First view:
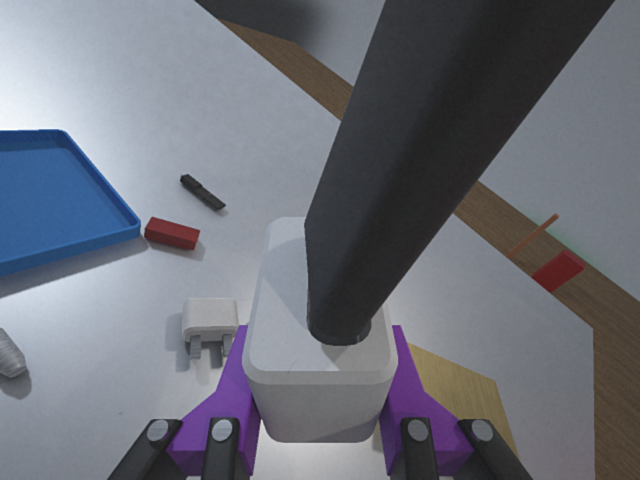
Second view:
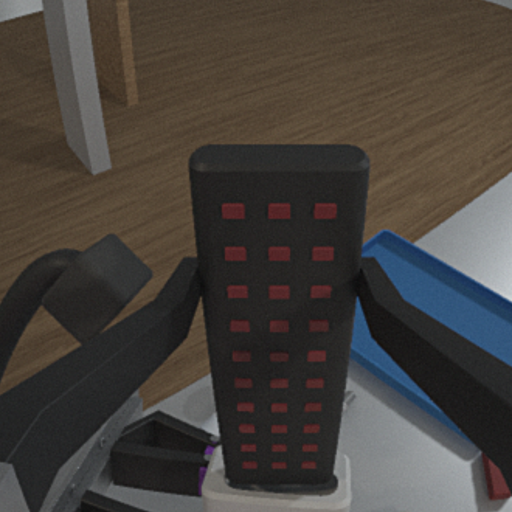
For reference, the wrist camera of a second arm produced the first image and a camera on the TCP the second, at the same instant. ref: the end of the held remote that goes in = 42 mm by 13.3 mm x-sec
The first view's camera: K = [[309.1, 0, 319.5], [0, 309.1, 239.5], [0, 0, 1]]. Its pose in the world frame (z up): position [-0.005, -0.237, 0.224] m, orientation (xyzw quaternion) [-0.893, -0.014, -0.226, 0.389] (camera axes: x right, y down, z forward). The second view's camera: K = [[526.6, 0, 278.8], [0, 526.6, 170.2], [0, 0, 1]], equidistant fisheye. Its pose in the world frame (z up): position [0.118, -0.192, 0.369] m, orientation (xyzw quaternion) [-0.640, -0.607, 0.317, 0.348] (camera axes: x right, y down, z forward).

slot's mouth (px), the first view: (336, 272)
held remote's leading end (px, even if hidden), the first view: (329, 269)
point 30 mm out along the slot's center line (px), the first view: (341, 179)
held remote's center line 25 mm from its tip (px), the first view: (365, 197)
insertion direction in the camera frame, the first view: [0.00, 0.74, 0.67]
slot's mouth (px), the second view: (281, 480)
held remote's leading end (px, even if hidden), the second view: (279, 472)
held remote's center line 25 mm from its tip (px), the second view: (279, 438)
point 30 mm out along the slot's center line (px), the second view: (283, 421)
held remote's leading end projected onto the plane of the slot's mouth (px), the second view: (279, 476)
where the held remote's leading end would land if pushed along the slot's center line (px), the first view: (328, 275)

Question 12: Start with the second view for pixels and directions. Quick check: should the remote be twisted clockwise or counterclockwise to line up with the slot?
clockwise

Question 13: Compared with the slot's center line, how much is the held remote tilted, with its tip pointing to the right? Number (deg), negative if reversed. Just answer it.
+1

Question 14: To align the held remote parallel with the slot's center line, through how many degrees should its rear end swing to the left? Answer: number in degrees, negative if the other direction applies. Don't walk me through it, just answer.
-1

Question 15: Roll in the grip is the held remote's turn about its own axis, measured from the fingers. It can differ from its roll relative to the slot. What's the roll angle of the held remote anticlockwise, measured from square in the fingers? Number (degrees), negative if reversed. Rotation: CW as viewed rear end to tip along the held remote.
0

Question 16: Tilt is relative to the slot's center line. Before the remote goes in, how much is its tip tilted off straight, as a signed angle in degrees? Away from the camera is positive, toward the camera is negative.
+18°

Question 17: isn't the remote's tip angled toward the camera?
no

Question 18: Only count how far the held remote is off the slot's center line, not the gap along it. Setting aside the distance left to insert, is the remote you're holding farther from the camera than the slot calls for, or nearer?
Farther

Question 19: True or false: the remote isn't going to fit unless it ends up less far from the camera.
True
